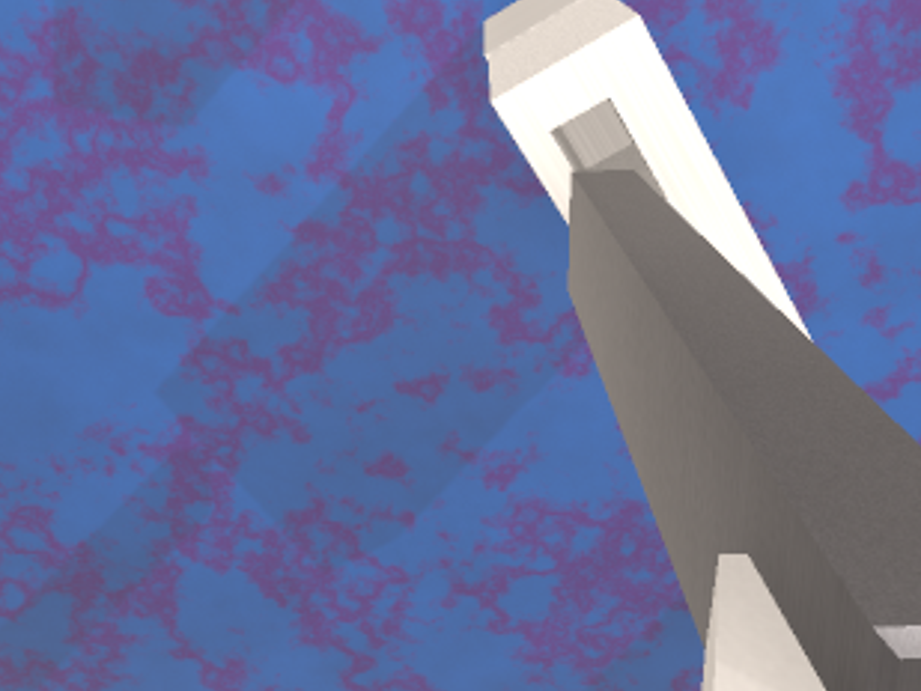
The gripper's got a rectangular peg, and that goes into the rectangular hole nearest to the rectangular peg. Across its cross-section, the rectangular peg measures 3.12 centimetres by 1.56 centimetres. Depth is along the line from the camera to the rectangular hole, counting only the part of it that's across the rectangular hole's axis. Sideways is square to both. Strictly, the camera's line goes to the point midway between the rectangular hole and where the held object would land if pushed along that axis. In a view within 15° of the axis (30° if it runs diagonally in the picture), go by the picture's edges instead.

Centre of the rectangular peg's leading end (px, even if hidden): (599, 229)
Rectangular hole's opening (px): (609, 166)
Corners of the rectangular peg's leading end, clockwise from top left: (574, 174), (627, 173), (623, 283), (572, 284)
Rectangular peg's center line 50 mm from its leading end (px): (657, 322)
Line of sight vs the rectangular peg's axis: 22°
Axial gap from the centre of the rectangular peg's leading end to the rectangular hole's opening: 11 mm
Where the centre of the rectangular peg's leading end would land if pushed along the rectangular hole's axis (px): (592, 210)
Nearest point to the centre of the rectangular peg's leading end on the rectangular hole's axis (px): (617, 182)

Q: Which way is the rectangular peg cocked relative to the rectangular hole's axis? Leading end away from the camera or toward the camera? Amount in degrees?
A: Away, 6°

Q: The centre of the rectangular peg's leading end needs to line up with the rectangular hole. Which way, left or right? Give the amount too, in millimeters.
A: Right, 9 mm

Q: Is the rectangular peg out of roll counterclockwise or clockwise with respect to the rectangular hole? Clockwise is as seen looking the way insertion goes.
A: Clockwise

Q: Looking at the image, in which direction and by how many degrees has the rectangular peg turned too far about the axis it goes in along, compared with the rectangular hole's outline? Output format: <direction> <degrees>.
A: clockwise 31

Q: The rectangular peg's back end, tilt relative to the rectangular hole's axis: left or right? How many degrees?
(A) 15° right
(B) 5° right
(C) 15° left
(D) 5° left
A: B

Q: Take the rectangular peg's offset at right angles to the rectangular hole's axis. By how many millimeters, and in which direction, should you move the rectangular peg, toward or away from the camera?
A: 10 mm toward the camera
